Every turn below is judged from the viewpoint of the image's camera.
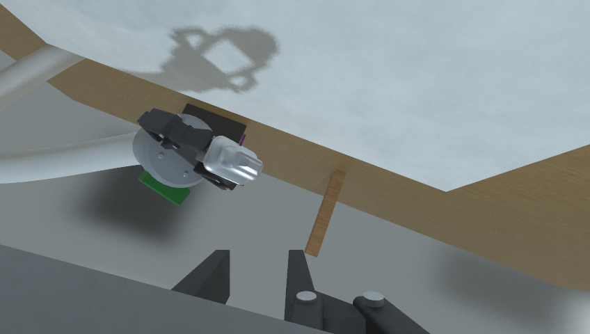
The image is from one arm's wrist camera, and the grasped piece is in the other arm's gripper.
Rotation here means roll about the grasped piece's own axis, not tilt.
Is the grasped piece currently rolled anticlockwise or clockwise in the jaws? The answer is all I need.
Anticlockwise
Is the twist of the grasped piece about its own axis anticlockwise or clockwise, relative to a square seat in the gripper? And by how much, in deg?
Anticlockwise, 14.5°
